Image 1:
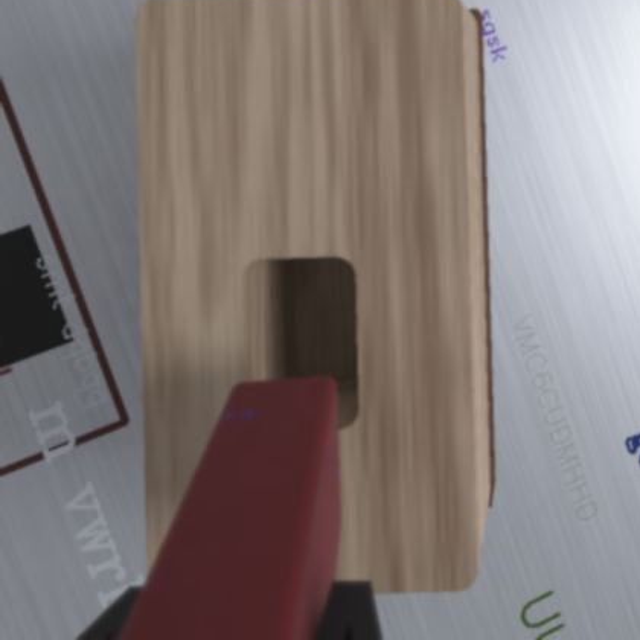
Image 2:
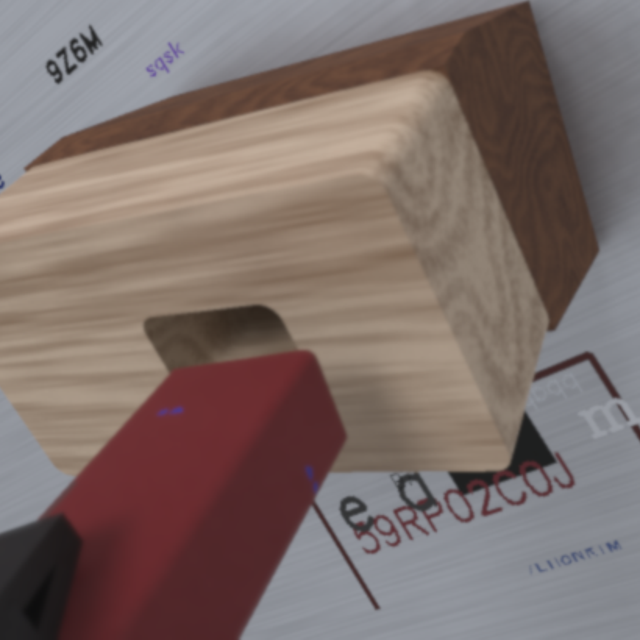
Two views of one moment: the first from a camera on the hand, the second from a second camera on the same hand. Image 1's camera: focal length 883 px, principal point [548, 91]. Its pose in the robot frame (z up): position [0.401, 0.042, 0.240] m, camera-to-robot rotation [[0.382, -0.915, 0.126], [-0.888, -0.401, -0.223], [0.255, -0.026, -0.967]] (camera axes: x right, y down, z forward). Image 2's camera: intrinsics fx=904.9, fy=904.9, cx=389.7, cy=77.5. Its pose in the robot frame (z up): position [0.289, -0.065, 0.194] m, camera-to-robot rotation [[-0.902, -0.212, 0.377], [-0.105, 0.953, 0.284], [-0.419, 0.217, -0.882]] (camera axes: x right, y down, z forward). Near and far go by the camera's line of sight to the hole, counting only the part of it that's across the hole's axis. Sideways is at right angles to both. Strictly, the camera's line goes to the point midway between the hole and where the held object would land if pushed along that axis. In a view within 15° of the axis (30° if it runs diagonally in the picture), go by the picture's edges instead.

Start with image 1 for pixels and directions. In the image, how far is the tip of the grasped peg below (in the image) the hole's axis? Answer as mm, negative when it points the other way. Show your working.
Leading end at [286, 459], hole at [300, 344]
Gap along the axis ≈ 13.5 mm
Pushed straight in, it lands at [310, 428]
Its miss has a component of 84.5 px toward the bottom of the picture
Scale that way ≈ 5.77 px/mm
Offset = 84.5 / 5.77 = 14.6 mm
Answer: 14.6
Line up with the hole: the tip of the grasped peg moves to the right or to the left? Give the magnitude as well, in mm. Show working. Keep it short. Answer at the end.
Leading end at [286, 459], hole at [300, 344]
Gap along the axis ≈ 13.5 mm
Pushed straight in, it lands at [310, 428]
Its miss has a component of 9.8 px to the right
Scale that way ≈ 5.73 px/mm
Offset = 9.8 / 5.73 = 1.7 mm
Answer: Left, 1.7 mm
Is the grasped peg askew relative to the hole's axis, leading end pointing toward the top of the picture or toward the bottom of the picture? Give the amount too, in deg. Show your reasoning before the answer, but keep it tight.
Leading end at [286, 459]
30 mm back along its center line: [257, 575]
If it were straight, that would be at [215, 554]
The difference has a component of 23.3 px toward the bottom of the picture
At about 8.06 px/mm, that's 23.3 / 8.06 = 2.9 mm
Its rear end leans asin(2.9 / 30) = 6° that way, so its leading end points toward the top of the picture
Answer: Up, 6°
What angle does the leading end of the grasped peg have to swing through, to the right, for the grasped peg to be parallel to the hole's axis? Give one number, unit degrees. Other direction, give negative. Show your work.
Leading end at [286, 459]
30 mm back along its center line: [257, 575]
If it were straight, that would be at [215, 554]
The difference has a component of 40.6 px to the right
At about 7.97 px/mm, that's 40.6 / 7.97 = 5.1 mm
Its rear end leans asin(5.1 / 30) = 10° that way, so its leading end points to the left
Answer: 10
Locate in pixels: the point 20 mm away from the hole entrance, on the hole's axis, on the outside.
[263, 379]
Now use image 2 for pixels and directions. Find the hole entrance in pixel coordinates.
[227, 356]
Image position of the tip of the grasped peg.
[256, 406]
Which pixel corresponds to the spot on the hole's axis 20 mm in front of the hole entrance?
[165, 448]
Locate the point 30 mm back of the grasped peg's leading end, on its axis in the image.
[148, 556]
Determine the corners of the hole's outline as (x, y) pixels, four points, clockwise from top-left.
[136, 318], [273, 302], [323, 395], [187, 403]
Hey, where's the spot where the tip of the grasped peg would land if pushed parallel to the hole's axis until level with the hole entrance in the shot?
[293, 344]
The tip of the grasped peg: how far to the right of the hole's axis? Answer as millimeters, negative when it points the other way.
8.3
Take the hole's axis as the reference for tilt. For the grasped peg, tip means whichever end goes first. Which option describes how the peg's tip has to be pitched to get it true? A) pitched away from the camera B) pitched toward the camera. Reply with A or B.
B
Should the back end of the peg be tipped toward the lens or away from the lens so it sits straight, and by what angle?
Away from the lens, 11°
